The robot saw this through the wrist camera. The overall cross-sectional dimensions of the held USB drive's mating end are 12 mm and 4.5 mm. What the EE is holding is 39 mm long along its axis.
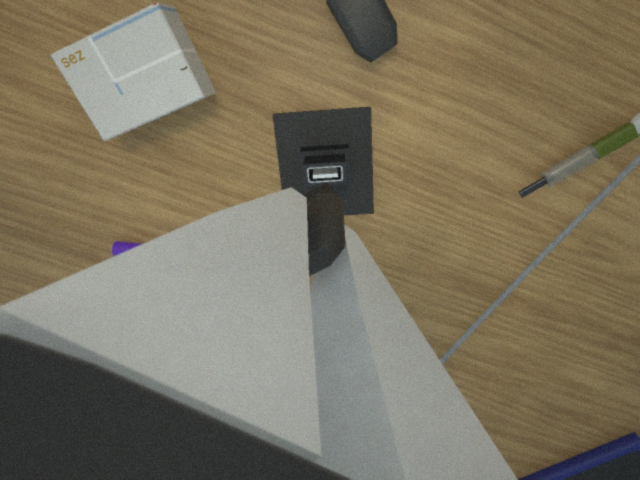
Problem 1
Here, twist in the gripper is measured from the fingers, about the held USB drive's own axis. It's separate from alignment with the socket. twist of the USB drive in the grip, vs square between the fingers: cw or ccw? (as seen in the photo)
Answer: cw
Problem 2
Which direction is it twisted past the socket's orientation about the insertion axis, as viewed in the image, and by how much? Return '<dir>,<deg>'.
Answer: counterclockwise,27
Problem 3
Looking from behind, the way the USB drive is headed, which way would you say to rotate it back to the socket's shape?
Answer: Clockwise.
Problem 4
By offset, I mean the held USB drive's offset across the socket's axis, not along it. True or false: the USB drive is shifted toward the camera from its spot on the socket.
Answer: True
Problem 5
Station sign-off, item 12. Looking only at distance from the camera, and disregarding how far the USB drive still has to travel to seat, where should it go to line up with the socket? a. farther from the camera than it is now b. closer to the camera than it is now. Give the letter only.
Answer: a
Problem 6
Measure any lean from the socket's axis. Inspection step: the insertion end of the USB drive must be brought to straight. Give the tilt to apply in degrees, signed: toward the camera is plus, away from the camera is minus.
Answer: -5°
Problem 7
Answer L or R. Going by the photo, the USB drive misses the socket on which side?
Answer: L
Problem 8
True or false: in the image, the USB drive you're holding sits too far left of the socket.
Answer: True
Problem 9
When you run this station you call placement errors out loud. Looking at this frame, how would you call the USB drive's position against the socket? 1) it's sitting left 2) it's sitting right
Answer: 1
